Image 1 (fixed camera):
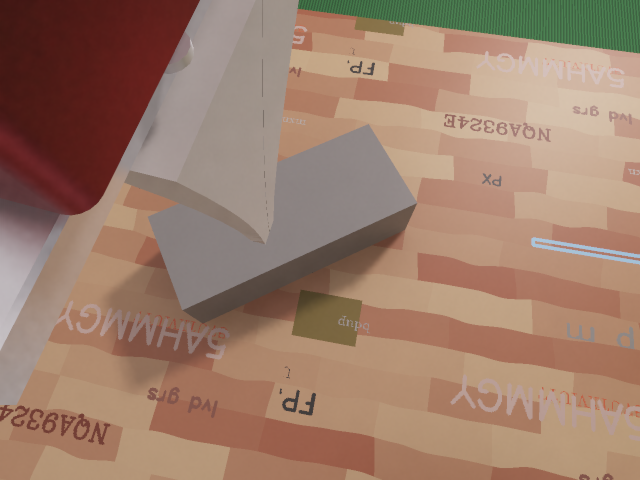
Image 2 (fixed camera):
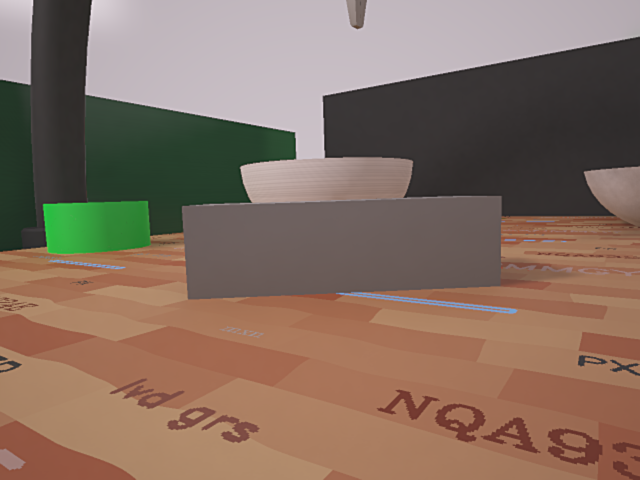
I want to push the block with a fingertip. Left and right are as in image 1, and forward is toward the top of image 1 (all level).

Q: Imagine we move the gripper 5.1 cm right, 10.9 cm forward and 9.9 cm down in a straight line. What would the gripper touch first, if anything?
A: Nothing
